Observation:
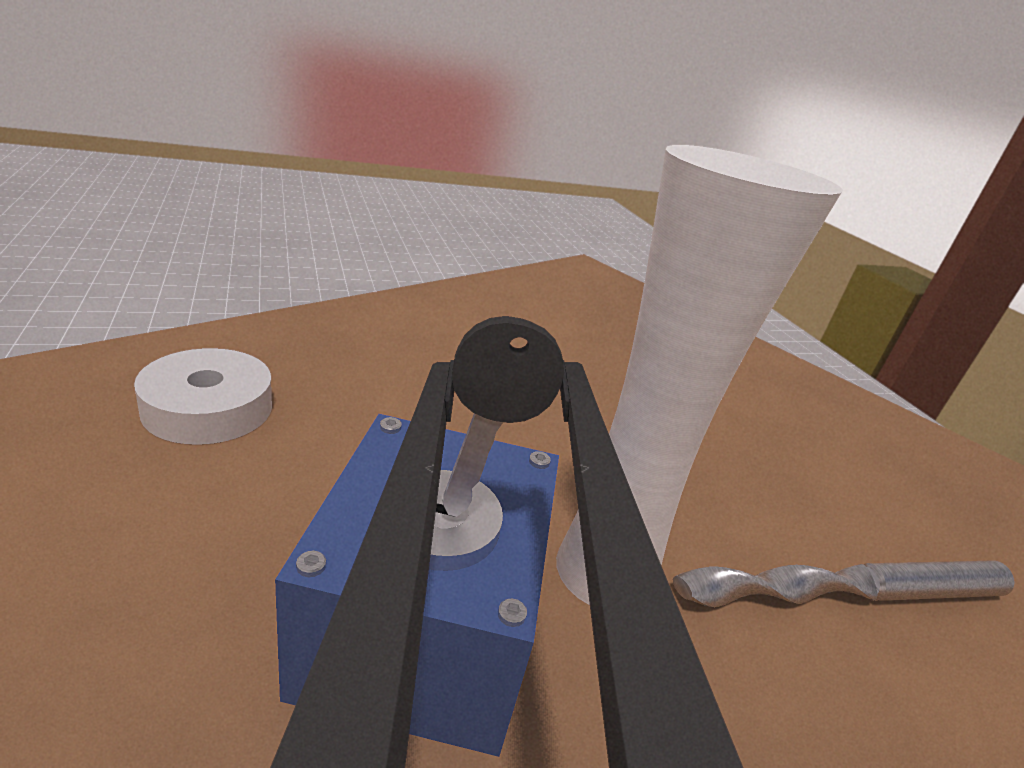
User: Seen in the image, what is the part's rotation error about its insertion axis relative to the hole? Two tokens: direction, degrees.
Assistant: anticlockwise 9

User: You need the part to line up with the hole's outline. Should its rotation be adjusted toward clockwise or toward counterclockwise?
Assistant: It should be adjusted toward clockwise.

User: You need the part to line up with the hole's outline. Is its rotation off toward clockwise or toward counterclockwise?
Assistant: It's off toward counterclockwise.

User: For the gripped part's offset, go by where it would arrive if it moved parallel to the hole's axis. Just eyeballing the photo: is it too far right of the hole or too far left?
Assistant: It's too far right.

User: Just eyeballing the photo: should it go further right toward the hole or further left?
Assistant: It should go further left.

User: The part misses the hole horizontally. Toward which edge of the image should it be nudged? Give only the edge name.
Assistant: left

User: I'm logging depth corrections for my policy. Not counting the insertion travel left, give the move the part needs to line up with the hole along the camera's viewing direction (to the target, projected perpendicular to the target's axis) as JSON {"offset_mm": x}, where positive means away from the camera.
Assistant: {"offset_mm": 3.0}

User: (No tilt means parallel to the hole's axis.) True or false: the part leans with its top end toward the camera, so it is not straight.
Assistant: False

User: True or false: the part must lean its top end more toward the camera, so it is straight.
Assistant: True

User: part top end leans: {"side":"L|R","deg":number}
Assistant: {"side":"R","deg":10}

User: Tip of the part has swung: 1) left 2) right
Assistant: 1

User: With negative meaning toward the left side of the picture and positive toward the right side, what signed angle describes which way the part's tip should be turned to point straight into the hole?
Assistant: +10°
